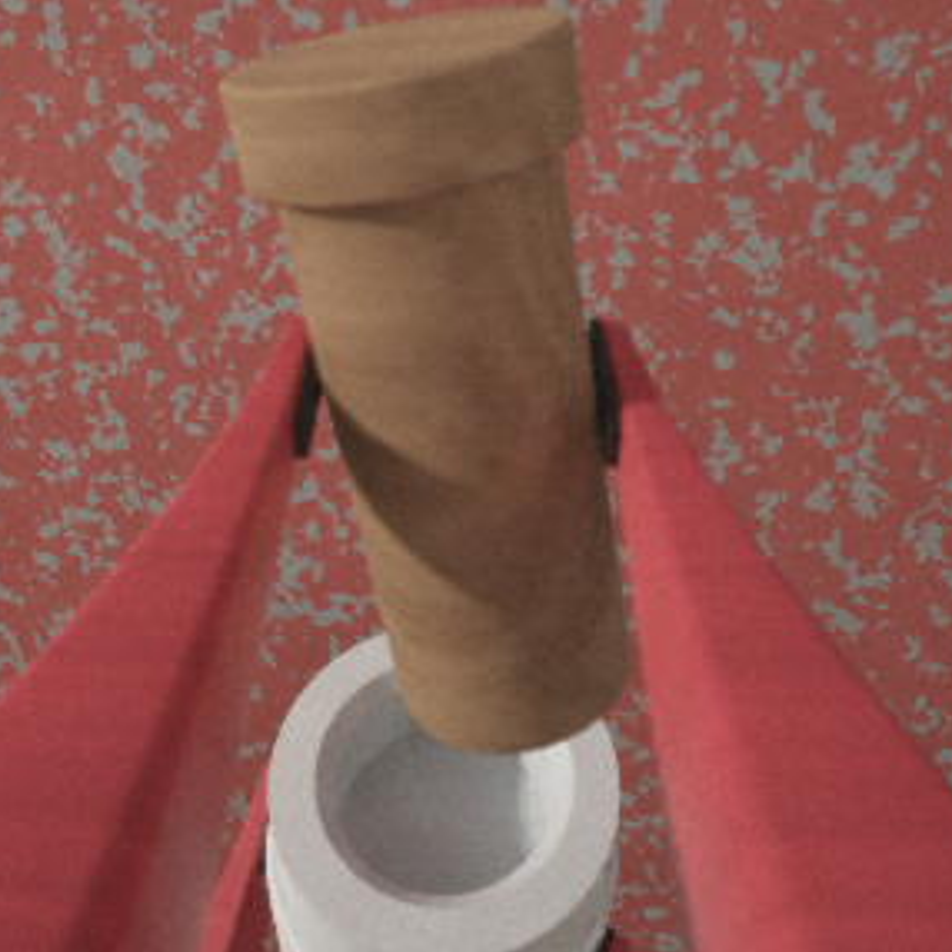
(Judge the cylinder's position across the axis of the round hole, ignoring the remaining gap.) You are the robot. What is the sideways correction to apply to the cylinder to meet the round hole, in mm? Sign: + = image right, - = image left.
-7 mm

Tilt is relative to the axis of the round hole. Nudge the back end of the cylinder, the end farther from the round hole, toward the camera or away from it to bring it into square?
Toward the camera

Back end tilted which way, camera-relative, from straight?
Away from the camera.

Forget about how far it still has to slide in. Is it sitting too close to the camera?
No

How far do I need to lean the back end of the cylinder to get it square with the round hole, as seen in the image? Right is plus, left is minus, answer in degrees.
12°

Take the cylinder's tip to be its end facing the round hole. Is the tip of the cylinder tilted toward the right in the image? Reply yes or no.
yes

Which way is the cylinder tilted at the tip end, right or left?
Right
